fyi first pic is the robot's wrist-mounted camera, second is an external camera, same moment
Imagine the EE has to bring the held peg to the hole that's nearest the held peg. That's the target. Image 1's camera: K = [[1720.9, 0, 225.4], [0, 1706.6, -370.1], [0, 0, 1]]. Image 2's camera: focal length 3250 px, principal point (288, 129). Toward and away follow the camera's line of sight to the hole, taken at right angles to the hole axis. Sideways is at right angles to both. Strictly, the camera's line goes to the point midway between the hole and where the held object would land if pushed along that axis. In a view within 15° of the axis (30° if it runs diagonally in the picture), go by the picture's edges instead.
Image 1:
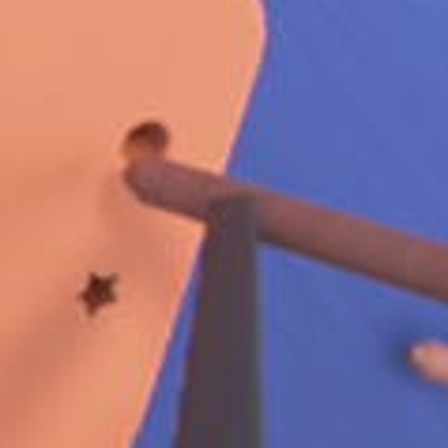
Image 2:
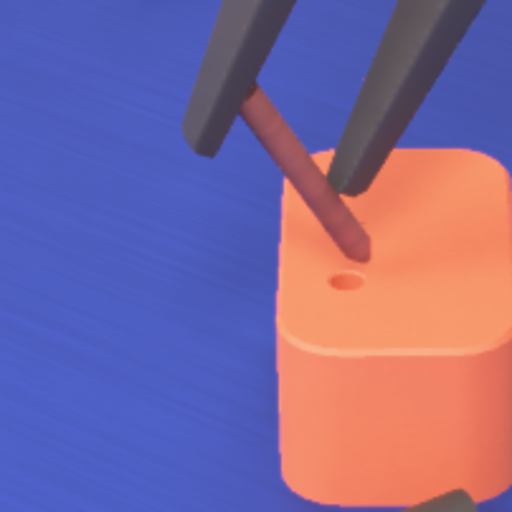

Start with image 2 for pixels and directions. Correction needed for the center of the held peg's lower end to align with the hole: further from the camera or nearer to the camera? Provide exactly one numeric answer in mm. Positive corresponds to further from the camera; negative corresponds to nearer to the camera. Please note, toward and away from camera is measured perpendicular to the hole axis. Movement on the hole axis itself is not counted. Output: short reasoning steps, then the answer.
Image 2: tip at (366, 259), hole at (347, 280)
Image 1: tip at (127, 172), hole at (145, 147)
Let g be the gap along the axis, d the offset away from image 2's camera, and s the offset to the right in image 2
s ≈ 2.8 mm
In image 2 it looks 3.0 mm out along the axis: 0.85 g + 0.53 d = 3.0
In image 1 it looks -2.8 mm across the axis (right is positive): -0.81 d - 0.59 s = -2.8
Solving: g = 2.6 mm, d = 1.4 mm
So: -1.4
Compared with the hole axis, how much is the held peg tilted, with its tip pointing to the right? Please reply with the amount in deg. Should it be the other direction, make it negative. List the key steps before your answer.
Tip at (366, 259)
30 mm back along its center line: (265, 121)
If it were straight, that would be at (363, 74)
The difference has a component of 98.9 px to the left
At about 7.31 px/mm, that's 98.9 / 7.31 = 13.5 mm
Its back end leans asin(13.5 / 30) = 27° that way, so its tip points to the right
So: +27
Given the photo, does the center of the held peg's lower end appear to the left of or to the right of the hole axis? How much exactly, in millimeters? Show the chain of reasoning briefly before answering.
Tip at (366, 259), hole at (347, 280)
Gap along the axis ≈ 2.6 mm
Pushed straight in, it lands at (366, 274)
Its miss has a component of 19.7 px to the right
Scale that way ≈ 7.05 px/mm
Offset = 19.7 / 7.05 = 2.8 mm
So: 2.8 mm right
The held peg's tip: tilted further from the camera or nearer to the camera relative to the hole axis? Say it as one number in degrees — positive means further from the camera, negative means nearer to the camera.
+13
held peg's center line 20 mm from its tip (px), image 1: (316, 233)
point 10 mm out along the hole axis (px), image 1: (193, 199)
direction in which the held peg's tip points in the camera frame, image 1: [-0.84, -0.09, 0.54]
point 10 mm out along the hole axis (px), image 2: (345, 220)
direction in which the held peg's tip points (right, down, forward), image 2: [0.47, 0.65, 0.59]
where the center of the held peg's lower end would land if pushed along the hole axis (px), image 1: (115, 159)
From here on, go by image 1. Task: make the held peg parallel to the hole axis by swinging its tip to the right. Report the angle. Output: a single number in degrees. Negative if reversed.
+25
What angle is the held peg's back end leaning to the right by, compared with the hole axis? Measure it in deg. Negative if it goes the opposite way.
+25
